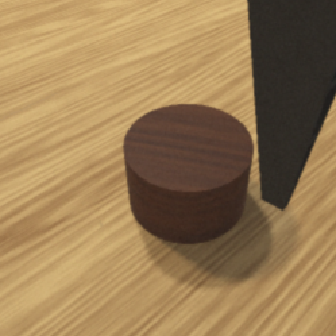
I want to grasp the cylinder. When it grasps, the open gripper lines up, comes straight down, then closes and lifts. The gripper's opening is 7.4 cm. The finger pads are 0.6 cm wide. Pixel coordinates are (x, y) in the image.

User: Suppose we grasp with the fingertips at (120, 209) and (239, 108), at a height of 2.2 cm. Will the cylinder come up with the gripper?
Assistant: Yes.
